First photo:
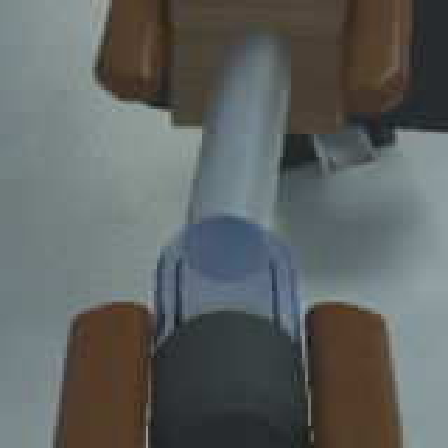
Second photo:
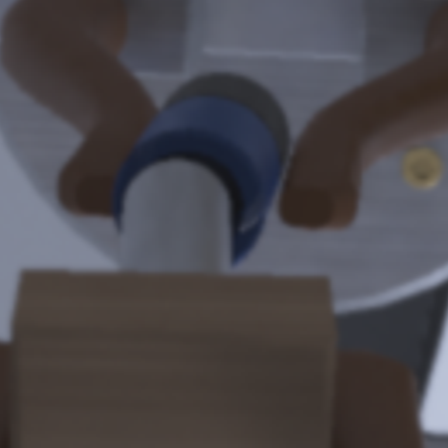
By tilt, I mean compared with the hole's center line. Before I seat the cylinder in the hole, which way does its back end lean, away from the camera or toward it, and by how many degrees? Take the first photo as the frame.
Toward the camera, by 8 degrees.

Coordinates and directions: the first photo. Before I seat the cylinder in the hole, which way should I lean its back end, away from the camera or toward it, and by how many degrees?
Away from the camera, by 8 degrees.

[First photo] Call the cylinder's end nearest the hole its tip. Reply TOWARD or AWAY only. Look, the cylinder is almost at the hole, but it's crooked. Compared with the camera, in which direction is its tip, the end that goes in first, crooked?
AWAY

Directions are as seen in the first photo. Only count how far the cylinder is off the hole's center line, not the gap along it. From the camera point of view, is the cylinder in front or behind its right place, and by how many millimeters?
Behind, 1.3 mm

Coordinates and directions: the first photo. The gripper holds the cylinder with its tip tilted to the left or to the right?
The tip is tilted to the left.

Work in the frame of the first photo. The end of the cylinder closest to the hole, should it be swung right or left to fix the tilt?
It should be swung right.
